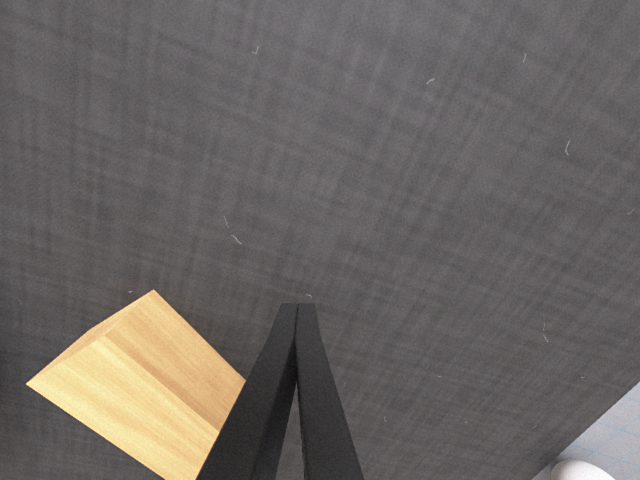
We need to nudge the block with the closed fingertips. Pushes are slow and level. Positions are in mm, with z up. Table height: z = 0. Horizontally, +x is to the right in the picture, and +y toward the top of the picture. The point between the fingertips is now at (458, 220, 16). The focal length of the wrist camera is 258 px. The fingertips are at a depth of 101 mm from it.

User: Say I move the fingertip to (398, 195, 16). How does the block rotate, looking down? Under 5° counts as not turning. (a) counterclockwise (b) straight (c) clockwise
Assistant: a

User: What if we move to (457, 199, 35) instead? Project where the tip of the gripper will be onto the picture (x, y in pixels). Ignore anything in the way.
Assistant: (295, 411)
